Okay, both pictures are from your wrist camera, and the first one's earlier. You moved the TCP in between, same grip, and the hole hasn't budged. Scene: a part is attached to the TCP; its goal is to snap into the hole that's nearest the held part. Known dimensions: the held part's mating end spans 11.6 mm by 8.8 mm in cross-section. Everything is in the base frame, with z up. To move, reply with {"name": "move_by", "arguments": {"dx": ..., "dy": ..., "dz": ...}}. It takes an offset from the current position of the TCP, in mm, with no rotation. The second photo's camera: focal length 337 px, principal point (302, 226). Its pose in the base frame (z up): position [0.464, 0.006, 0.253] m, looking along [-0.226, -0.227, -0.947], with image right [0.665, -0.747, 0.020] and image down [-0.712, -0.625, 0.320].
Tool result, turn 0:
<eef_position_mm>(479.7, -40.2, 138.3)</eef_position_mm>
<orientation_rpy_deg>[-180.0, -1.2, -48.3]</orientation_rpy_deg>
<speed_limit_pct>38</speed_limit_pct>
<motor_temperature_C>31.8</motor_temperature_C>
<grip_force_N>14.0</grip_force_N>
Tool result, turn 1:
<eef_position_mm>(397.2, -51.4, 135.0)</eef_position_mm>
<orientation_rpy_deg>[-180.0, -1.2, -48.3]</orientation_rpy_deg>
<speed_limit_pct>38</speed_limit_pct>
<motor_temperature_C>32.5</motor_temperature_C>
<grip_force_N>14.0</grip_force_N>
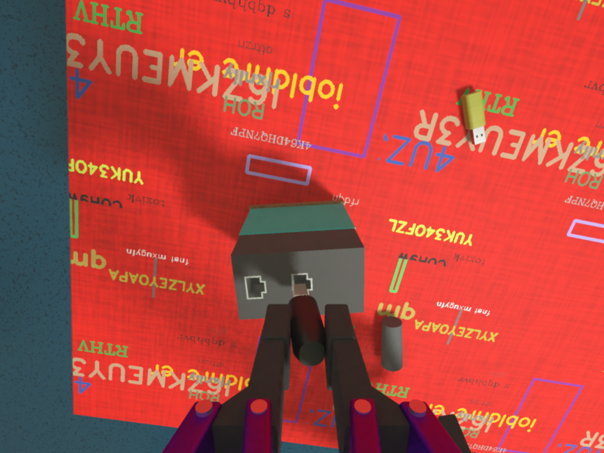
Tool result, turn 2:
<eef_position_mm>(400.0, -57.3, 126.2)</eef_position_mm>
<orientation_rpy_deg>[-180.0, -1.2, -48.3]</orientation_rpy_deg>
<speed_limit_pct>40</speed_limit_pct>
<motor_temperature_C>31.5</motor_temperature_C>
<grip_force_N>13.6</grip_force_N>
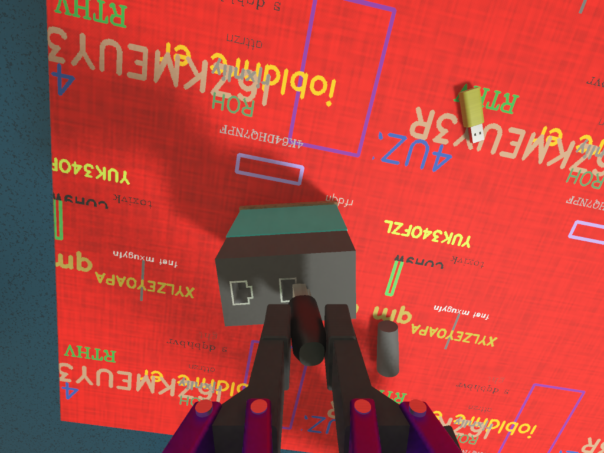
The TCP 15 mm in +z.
{"name": "move_by", "arguments": {"dx": 0.0, "dy": 0.0, "dz": 15.0}}
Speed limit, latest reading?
40%
